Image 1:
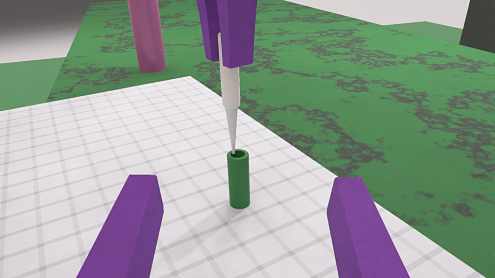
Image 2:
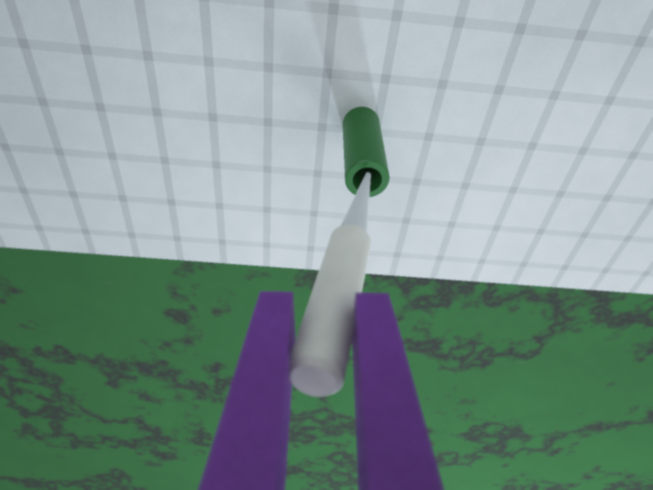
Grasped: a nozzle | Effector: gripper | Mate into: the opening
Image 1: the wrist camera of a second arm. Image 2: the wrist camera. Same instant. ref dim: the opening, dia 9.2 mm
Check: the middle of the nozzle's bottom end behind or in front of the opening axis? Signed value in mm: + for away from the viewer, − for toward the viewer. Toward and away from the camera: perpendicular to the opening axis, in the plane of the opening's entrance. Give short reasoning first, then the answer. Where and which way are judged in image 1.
Image 1: tip at (233, 153), opening at (237, 154)
Image 2: tip at (368, 174), opening at (367, 180)
Let g be the gap along the axis, d the offset away from image 1's camera, and s the offset to the right in image 1
s ≈ -2.6 mm
In image 1 it looks 0.7 mm out along the axis: 0.87 g + 0.5 d = 0.7
In image 2 it looks 0.4 mm across the axis (right is positive): 0.76 d - 0.65 s = 0.4
Solving: g = 1.8 mm, d = -1.7 mm
=> -1.7
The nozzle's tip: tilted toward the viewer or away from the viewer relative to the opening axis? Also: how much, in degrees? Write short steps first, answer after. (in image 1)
If it were straight, the nozzle would be seen about 60° from end-on
It's seen about 48° from end-on
Its rear end leans 60 - 48 = 12° toward the viewer, so its tip points away from the viewer
=> away, 12°
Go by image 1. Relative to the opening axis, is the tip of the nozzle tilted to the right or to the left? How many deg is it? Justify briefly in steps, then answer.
Tip at (233, 153)
50 mm back along its center line: (230, 83)
If it were straight, that would be at (229, 75)
The difference has a component of 0.4 px to the right
At about 1.83 px/mm, that's 0.4 / 1.83 = 0.2 mm
Its rear end leans asin(0.2 / 50) = 0° that way
=> 0°
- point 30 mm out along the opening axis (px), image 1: (235, 110)
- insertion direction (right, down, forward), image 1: [0.03, 0.89, 0.46]
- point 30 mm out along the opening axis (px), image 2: (374, 242)
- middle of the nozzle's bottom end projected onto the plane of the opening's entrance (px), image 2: (367, 171)
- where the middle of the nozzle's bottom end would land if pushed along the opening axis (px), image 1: (233, 155)
